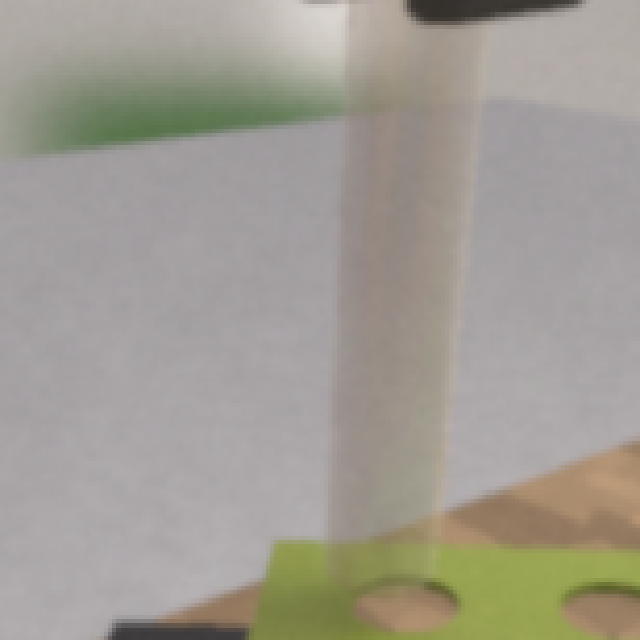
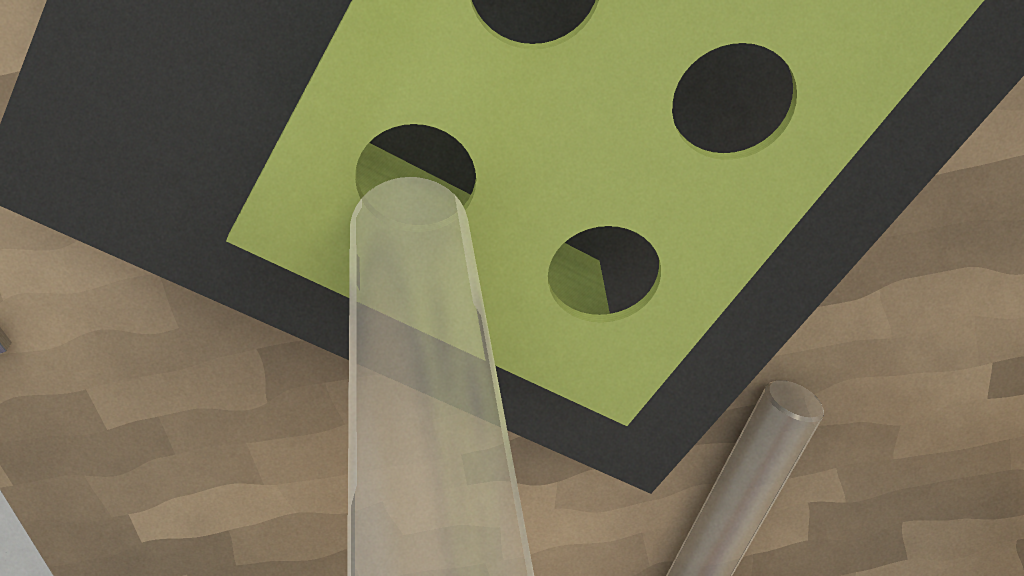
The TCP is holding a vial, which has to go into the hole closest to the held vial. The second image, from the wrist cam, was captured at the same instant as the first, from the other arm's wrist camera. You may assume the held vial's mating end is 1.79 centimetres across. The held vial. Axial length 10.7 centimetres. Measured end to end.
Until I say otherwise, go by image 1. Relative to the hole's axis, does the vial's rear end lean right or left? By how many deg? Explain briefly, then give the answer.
Leading end at (379, 570)
50 mm back along its center line: (399, 280)
If it were straight, that would be at (382, 271)
The difference has a component of 17.3 px right
At about 6.94 px/mm, that's 17.3 / 6.94 = 2.5 mm
Its rear end leans asin(2.5 / 50) = 3° that way, so its leading end points left
Final answer: 3° right
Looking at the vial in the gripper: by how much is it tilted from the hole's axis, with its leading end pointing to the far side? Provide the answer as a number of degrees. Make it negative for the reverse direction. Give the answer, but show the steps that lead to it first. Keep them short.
If it were straight, the vial would be seen about 61° from end-on
It's seen about 56° from end-on
Its rear end leans 61 - 56 = 5° to the near side, so its leading end points to the far side
Final answer: 5
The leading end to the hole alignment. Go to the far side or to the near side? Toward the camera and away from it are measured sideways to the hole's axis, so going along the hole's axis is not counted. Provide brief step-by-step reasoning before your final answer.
Image 1: leading end at (379, 570), hole at (404, 602)
Image 2: leading end at (409, 227), hole at (415, 179)
Let g be the gap along the axis, d the offset away from image 1's camera, and s the offset to the right in image 1
s ≈ -4.3 mm
In image 1 it looks 5.3 mm out along the axis: 0.86 g + 0.51 d + 0.01 s = 5.3
In image 2 it looks -0.3 mm across the axis (right is positive): -0.93 d + 0.37 s = -0.3
Solving: g = 7.0 mm, d = -1.4 mm
Final answer: Far side
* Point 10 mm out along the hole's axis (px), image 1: (405, 550)
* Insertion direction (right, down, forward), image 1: [0.00, 0.87, 0.48]
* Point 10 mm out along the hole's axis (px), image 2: (412, 210)
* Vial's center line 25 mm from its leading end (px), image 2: (417, 318)
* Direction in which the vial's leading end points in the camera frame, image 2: [-0.12, -0.53, 0.84]
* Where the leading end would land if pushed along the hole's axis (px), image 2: (411, 205)
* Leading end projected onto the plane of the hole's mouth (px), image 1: (379, 606)
